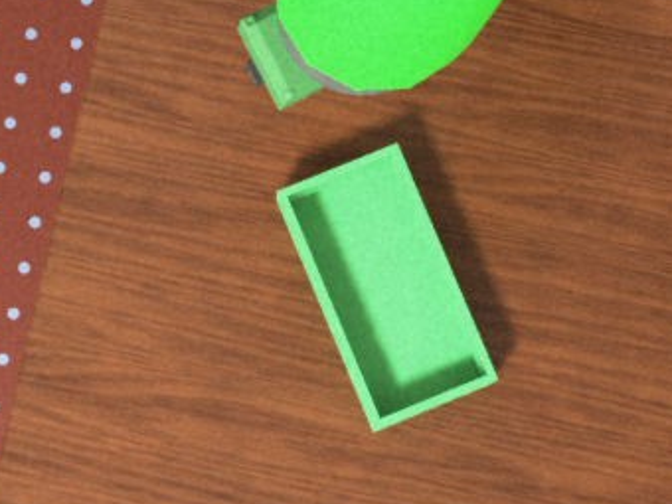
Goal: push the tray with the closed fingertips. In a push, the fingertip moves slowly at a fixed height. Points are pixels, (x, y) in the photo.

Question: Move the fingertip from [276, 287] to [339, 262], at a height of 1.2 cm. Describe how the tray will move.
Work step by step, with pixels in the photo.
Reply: In the photo, it goes mostly right.
The center of mass is at [384, 289].
The push's line passes above the center of mass.
Pushing right, above the center of mass, turns it clockwise.
Answer: It slides, and turns clockwise by about 10° (seen from above).
